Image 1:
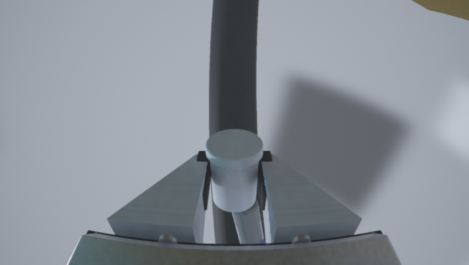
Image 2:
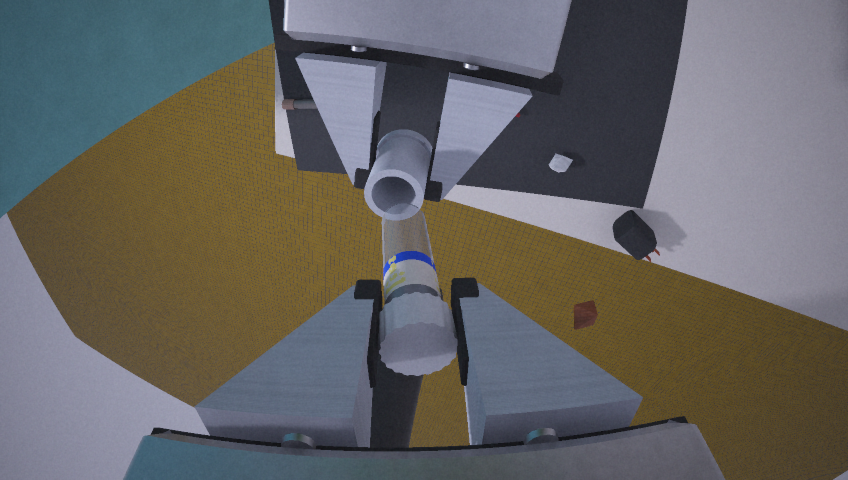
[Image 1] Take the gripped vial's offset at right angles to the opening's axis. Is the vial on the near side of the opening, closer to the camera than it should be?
No
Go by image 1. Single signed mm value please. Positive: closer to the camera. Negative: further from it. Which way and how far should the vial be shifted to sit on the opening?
3.2
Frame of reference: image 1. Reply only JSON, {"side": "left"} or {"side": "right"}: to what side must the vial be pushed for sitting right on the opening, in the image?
{"side": "left"}
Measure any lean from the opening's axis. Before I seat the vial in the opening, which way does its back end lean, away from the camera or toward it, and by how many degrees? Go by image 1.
Toward the camera, by 6.0 degrees.
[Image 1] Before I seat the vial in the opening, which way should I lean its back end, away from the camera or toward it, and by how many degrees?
Away from the camera, by 6.0 degrees.
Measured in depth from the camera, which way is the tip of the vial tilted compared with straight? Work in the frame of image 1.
Away from the camera
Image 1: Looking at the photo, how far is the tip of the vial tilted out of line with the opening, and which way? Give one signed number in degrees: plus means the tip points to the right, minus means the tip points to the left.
-10.3°
